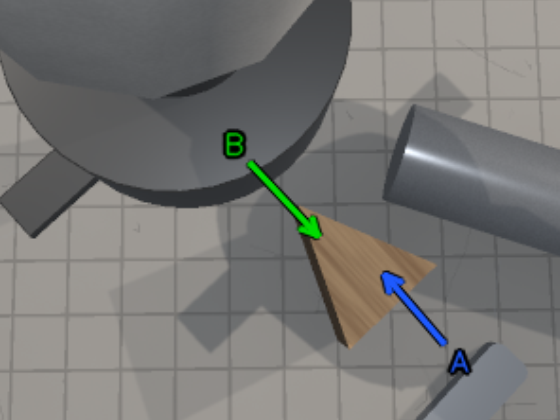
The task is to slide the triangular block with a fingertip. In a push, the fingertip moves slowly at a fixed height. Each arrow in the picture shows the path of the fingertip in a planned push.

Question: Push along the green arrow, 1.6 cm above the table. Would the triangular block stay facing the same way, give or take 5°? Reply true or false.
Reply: true
